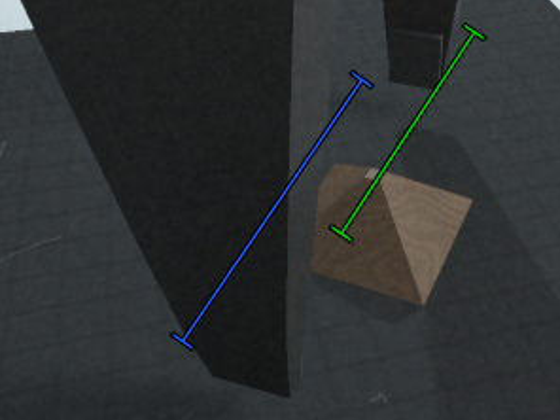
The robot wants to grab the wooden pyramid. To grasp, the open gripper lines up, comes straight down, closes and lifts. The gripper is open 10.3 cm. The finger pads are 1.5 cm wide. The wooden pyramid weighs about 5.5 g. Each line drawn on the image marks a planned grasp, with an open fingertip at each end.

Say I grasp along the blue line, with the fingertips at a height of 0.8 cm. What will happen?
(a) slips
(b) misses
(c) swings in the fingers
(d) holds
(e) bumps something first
b
